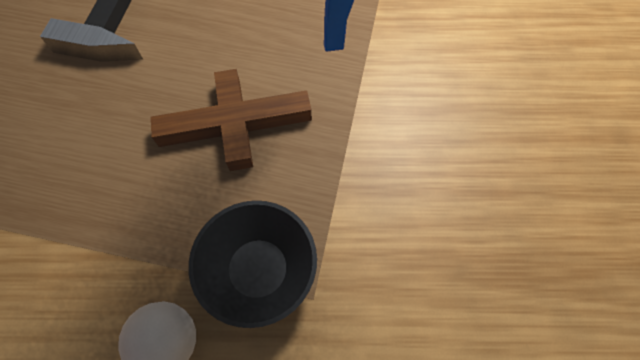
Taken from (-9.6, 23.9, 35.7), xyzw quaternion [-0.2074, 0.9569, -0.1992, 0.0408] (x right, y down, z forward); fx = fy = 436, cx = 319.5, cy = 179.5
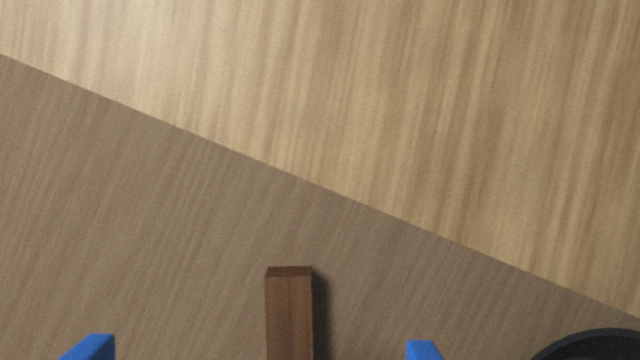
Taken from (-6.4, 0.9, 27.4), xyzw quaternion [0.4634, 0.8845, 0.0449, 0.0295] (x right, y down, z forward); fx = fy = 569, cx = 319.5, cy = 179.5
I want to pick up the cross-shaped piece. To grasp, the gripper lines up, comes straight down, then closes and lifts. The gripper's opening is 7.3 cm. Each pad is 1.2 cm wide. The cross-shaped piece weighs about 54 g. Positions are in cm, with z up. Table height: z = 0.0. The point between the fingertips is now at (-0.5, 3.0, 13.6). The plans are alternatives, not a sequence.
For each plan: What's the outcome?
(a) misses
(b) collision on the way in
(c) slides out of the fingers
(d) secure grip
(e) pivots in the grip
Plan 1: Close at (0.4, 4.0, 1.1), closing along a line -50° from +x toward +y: d
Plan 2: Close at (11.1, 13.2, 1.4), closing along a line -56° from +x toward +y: d
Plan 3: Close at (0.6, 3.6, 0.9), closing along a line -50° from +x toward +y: d
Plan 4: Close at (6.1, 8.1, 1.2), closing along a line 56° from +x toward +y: b
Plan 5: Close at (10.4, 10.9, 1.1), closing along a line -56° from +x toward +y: d
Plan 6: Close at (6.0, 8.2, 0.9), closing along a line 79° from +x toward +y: d
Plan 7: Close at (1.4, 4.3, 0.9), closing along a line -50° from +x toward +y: d
